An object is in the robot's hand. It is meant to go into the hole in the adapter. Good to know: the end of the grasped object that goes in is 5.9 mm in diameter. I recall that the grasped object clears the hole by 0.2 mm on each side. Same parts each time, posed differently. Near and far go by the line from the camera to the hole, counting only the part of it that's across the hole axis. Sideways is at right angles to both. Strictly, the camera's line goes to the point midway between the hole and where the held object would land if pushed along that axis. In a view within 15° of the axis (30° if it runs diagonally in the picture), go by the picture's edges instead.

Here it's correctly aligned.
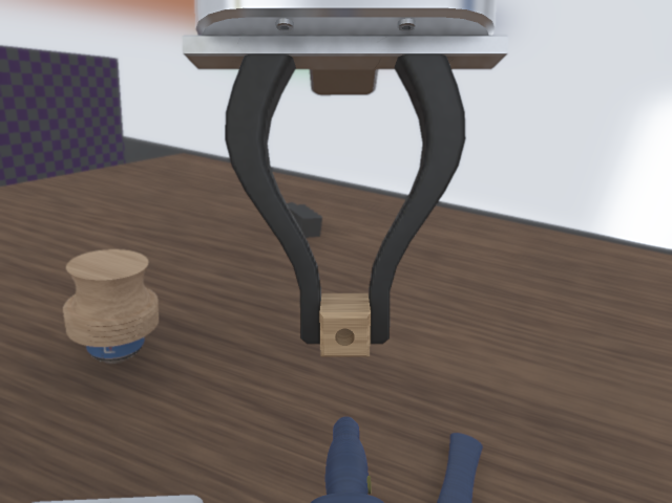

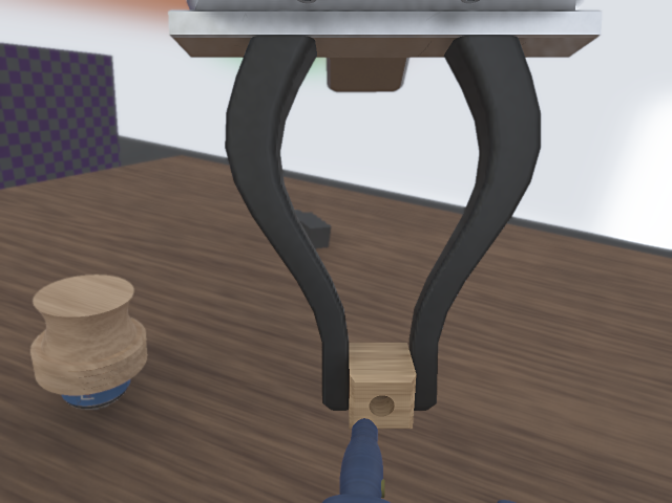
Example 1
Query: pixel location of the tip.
[365, 425]

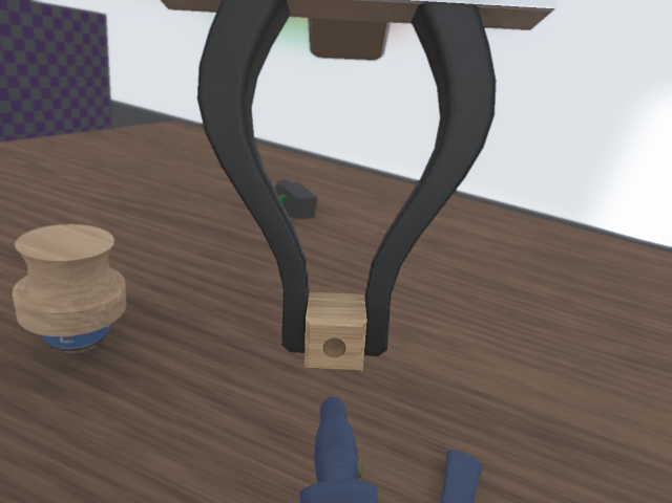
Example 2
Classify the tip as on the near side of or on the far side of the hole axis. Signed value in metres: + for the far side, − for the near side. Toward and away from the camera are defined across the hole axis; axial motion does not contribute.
0.0018
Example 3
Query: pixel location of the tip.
[332, 404]

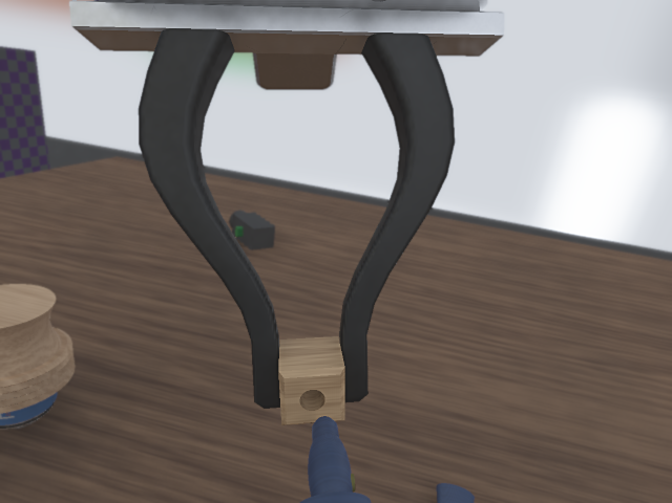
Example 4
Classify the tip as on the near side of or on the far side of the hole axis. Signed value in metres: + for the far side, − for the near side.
0.0008
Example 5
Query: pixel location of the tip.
[324, 423]

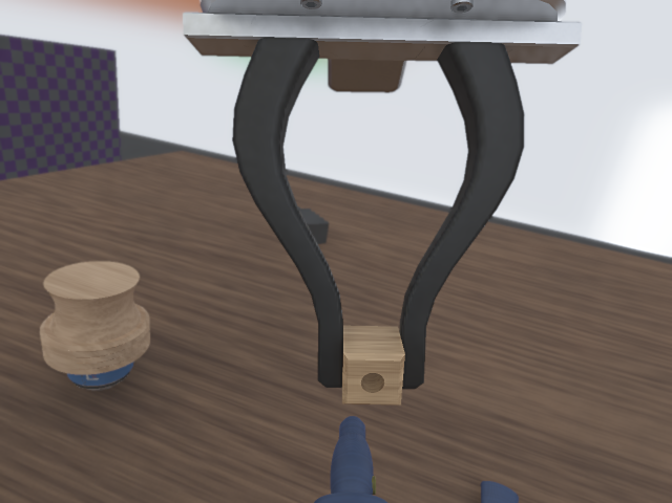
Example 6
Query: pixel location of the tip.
[352, 423]

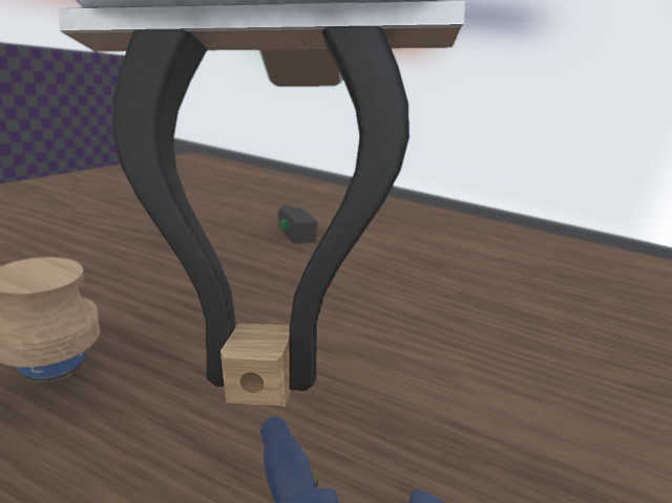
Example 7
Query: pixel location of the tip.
[271, 424]
